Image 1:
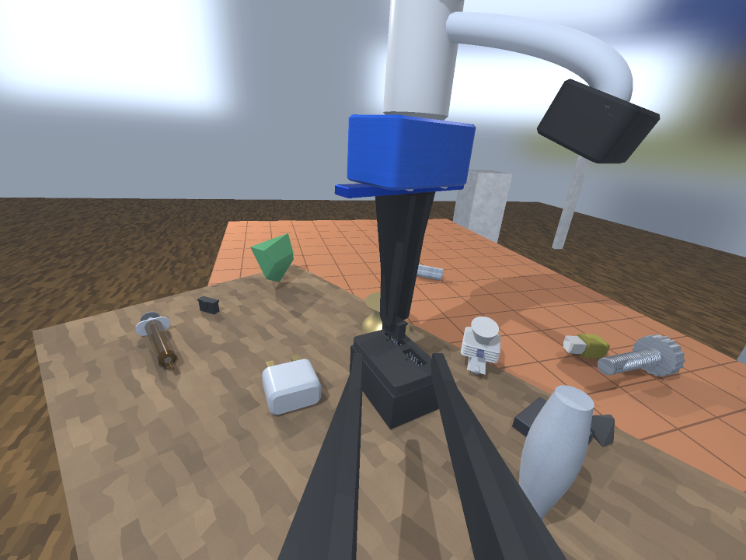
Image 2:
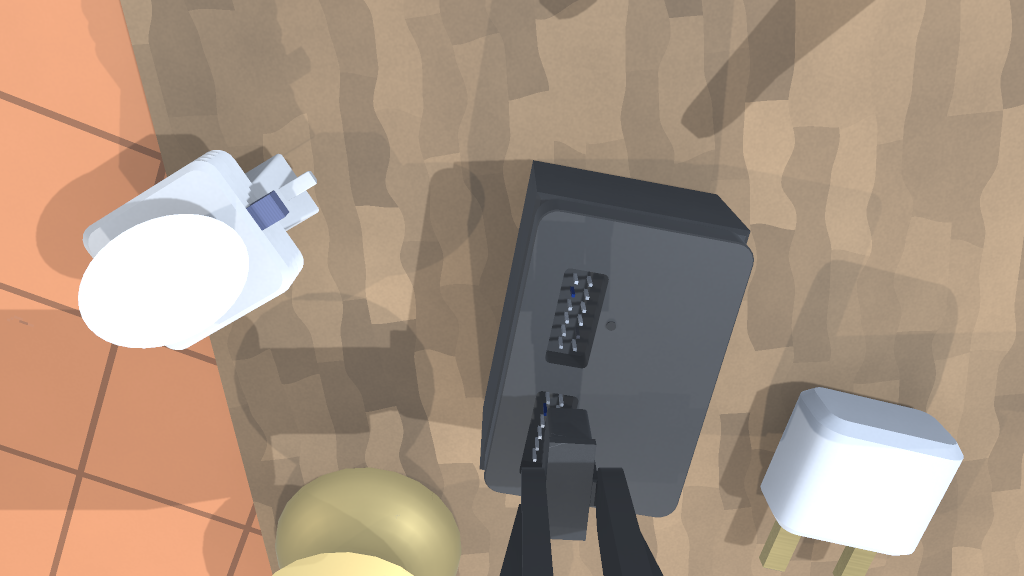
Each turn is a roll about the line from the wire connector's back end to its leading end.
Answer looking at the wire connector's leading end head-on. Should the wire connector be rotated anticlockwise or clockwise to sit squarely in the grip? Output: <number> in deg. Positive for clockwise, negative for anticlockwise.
3
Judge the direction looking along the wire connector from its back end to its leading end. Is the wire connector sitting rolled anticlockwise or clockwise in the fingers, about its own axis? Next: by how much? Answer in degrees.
Clockwise, 3°
